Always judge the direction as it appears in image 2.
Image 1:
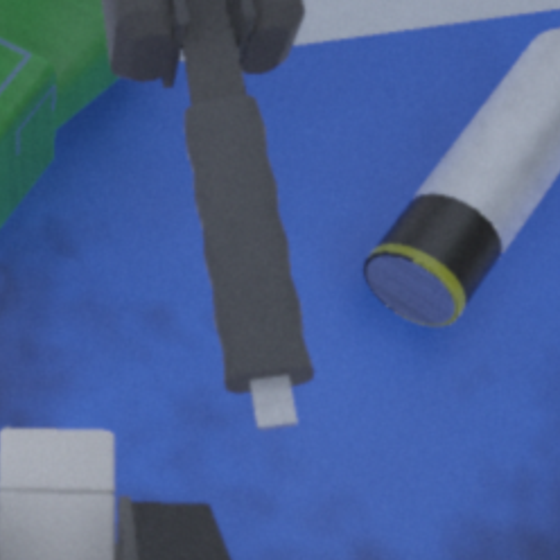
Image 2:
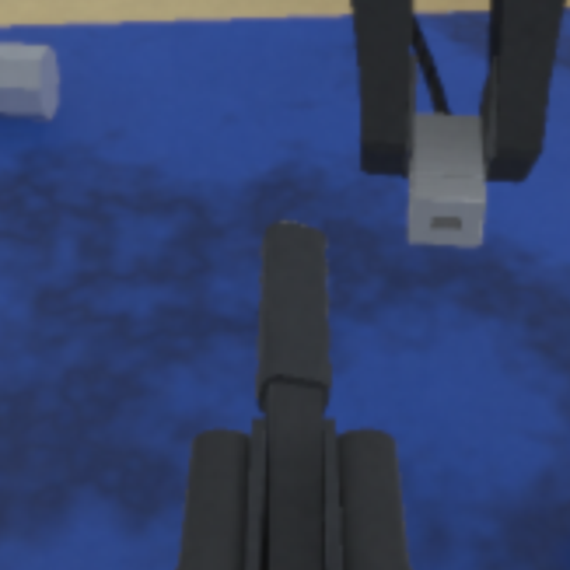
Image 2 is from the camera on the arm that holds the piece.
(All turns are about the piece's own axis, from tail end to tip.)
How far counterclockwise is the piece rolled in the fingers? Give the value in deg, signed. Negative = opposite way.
-13
